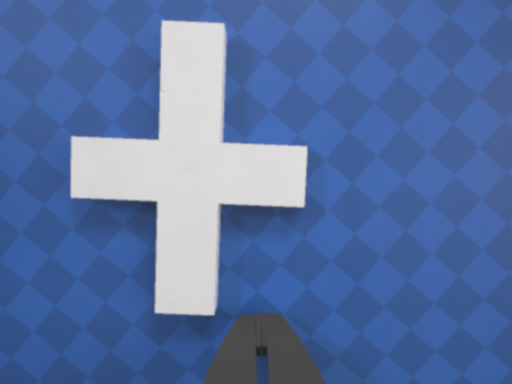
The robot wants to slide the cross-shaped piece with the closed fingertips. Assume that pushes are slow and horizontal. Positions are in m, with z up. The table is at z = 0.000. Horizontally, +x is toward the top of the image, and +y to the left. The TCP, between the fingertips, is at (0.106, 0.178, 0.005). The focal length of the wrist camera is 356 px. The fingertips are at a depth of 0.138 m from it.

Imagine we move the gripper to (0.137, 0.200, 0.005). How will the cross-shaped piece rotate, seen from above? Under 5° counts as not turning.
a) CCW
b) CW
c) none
b

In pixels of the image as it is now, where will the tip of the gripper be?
(204, 238)

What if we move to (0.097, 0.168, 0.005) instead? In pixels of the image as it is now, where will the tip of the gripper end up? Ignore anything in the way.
(285, 340)

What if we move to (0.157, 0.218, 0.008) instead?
(153, 186)

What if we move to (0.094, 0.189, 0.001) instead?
(232, 343)
